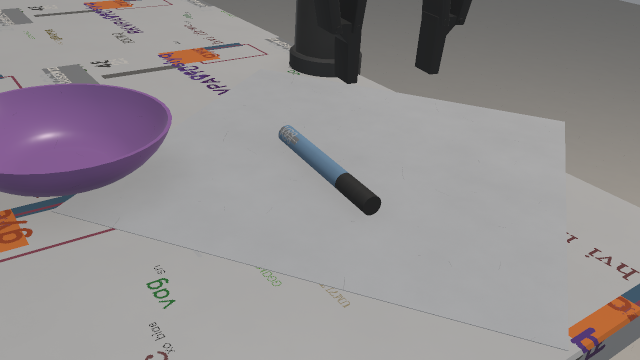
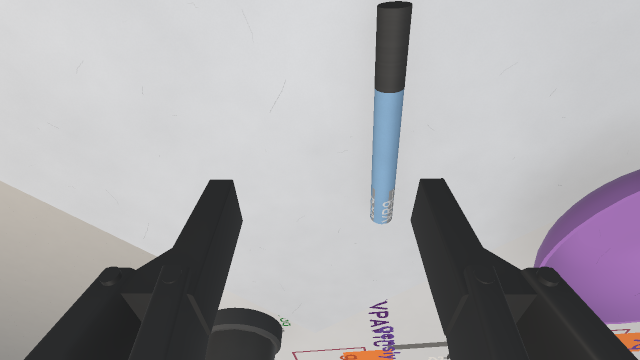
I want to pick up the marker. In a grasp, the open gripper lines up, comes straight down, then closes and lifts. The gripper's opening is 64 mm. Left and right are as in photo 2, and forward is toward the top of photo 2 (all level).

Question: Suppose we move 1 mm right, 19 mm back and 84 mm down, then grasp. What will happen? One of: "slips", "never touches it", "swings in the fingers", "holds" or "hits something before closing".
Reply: hits something before closing
